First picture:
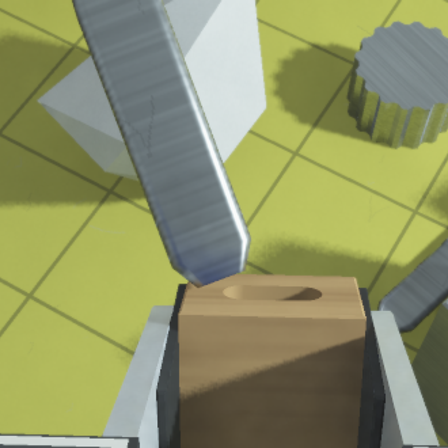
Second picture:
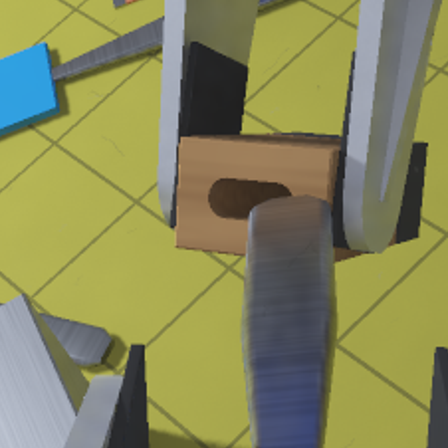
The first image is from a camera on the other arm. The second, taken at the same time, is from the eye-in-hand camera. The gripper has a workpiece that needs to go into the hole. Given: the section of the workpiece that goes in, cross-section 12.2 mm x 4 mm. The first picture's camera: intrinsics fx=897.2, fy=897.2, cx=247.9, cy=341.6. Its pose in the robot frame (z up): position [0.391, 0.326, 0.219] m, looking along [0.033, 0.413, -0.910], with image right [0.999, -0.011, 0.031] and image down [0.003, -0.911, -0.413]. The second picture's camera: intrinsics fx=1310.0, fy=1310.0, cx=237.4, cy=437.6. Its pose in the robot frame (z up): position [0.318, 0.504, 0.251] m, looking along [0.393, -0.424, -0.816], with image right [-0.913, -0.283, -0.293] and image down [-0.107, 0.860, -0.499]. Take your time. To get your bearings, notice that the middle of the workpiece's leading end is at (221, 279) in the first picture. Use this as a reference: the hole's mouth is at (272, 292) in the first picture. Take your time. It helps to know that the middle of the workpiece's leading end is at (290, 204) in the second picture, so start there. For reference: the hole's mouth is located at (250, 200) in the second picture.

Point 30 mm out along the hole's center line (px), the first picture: (278, 77)
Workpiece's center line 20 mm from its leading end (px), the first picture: (171, 147)
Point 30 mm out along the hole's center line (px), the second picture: (160, 214)
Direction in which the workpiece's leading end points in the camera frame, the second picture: [0.04, -0.53, 0.85]
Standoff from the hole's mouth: 2.0 mm
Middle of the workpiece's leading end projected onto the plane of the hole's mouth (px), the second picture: (294, 203)
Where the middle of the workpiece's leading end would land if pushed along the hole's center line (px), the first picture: (221, 292)
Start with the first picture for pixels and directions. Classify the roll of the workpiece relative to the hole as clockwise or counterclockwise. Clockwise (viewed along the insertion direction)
Counterclockwise
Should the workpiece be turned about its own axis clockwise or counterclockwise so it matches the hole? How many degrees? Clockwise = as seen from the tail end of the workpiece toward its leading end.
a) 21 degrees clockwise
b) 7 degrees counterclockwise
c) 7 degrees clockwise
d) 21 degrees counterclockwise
c
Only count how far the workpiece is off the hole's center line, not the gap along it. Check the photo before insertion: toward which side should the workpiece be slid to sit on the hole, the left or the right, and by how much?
The right, 7.4 mm
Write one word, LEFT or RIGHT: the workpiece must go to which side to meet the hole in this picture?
RIGHT
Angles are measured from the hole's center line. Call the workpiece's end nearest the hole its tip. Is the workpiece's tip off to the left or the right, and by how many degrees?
The right, 22°
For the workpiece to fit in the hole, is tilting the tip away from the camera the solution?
Yes
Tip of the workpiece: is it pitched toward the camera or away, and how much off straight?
Toward, 18°
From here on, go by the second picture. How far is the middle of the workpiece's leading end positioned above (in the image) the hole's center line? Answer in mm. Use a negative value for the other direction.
-1.4
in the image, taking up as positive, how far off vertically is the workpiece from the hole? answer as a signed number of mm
-1.4 mm
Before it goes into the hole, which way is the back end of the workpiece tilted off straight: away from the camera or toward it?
The back end is tilted 19° toward the camera.
